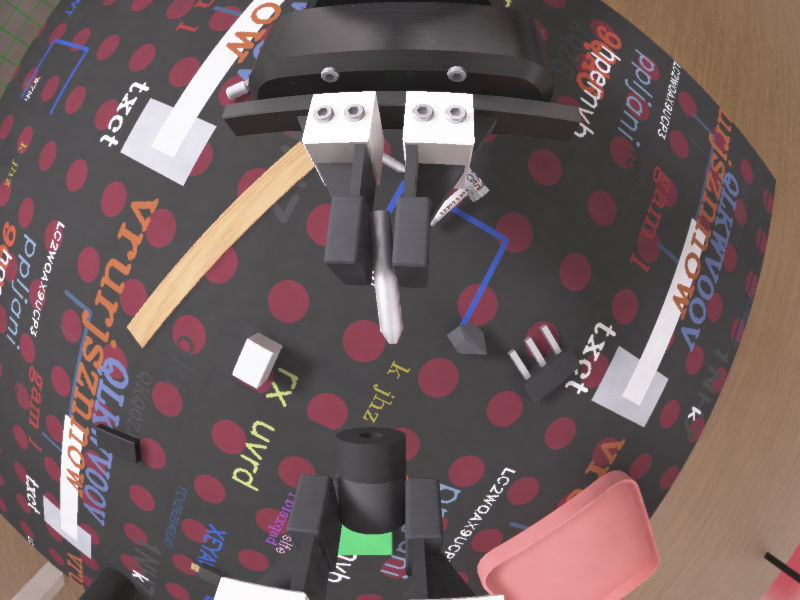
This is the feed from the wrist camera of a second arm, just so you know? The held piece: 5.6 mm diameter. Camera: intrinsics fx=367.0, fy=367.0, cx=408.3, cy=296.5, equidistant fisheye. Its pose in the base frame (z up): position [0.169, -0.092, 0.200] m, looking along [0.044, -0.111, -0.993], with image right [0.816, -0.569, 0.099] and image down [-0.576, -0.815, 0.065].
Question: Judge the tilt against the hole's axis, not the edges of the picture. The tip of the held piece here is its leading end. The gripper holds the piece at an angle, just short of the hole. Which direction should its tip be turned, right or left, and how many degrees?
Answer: Left, 7 degrees
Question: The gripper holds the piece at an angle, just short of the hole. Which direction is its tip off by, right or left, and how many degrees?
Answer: Right, 7 degrees
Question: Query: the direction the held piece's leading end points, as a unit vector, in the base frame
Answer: [-0.48, -0.88, 0.06]
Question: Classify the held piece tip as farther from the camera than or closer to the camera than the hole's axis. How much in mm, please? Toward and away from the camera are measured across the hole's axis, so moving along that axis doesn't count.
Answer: Closer, 1 mm
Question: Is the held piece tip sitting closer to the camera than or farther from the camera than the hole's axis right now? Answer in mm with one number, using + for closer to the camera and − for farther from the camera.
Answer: 1
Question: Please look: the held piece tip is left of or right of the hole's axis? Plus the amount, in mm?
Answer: Right, 6 mm
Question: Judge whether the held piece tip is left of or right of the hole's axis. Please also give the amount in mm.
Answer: Right, 6 mm
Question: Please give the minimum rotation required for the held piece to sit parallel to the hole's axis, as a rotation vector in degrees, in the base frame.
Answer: [-7, 3, -7]
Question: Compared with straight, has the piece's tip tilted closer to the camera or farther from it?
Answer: Farther from the camera.
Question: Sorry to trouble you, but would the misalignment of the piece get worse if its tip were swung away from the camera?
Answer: Yes
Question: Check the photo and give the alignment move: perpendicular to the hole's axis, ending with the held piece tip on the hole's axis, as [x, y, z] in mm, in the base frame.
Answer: [-4.6, 3.1, -0.7]
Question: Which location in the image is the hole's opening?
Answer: [371, 435]
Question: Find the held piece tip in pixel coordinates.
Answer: [393, 343]
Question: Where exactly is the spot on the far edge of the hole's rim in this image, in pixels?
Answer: [371, 432]
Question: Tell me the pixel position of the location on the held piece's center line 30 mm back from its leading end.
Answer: [379, 220]
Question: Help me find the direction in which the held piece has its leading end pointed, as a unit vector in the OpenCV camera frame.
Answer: [0.11, 0.99, 0.02]
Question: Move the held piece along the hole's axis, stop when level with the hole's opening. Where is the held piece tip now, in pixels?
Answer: [393, 435]
